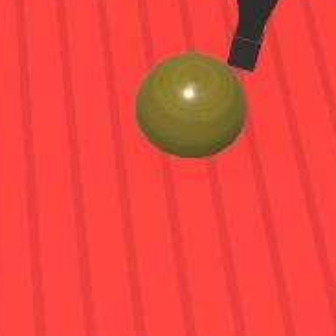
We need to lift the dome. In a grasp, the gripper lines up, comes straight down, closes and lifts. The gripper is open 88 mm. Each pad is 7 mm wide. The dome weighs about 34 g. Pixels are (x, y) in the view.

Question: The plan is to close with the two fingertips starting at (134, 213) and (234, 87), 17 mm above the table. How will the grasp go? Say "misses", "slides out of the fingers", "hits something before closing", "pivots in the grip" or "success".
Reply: hits something before closing
